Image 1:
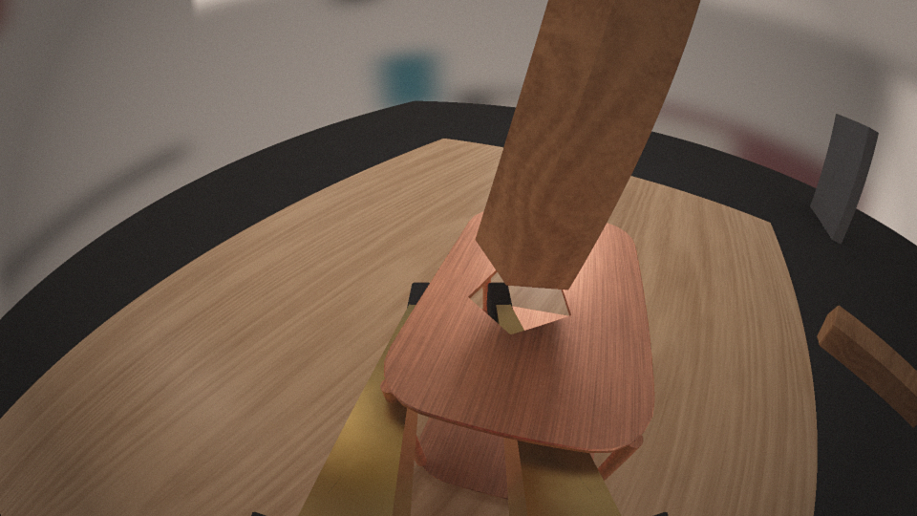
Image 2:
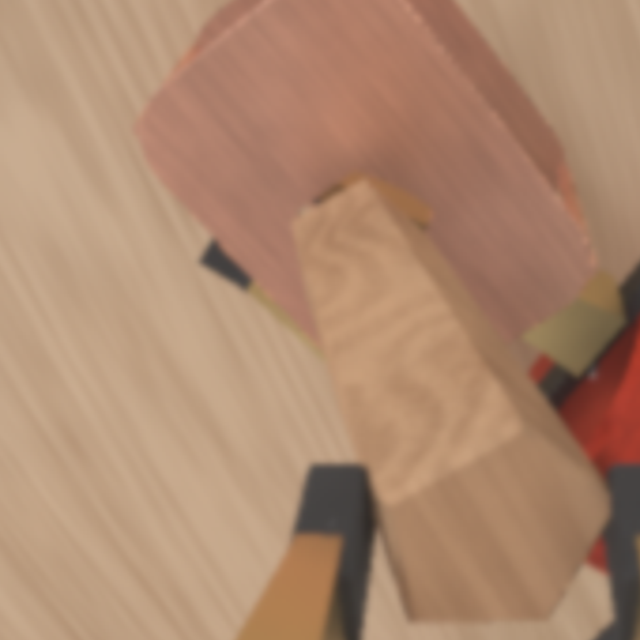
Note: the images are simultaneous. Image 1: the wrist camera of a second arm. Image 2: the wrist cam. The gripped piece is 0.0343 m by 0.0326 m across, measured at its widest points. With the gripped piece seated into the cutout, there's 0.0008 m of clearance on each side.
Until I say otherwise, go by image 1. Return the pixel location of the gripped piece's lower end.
(525,258)

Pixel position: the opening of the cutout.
(522,295)

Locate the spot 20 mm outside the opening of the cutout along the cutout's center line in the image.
(526,247)

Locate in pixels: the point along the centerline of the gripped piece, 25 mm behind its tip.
(553,194)

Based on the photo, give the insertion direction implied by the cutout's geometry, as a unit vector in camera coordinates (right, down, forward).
[0.05, 0.82, 0.57]

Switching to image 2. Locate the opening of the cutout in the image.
(366,230)

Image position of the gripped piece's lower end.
(355,247)

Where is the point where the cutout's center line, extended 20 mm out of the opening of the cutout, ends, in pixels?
(361,266)

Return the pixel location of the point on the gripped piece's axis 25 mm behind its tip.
(370,278)

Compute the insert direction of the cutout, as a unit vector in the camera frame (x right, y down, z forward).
[-0.04, -0.57, 0.82]

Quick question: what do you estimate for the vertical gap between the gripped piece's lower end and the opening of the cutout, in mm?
13.6

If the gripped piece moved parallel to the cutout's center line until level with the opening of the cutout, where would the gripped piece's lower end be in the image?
(358,223)

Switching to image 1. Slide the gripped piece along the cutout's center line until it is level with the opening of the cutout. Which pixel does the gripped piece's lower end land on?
(523,289)

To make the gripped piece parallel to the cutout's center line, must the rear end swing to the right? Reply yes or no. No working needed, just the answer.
No

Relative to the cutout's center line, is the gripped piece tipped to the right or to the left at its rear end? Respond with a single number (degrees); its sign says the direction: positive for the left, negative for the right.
-16

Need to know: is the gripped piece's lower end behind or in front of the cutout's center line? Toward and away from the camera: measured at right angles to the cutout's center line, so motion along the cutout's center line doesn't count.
Behind

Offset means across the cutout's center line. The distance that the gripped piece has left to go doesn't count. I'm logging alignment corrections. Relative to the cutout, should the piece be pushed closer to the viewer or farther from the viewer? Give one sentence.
It should be pushed closer to the viewer.

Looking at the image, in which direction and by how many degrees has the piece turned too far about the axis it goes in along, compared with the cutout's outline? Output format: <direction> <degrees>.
clockwise 11

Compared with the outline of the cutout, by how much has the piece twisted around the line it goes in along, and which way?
Clockwise, 11°.
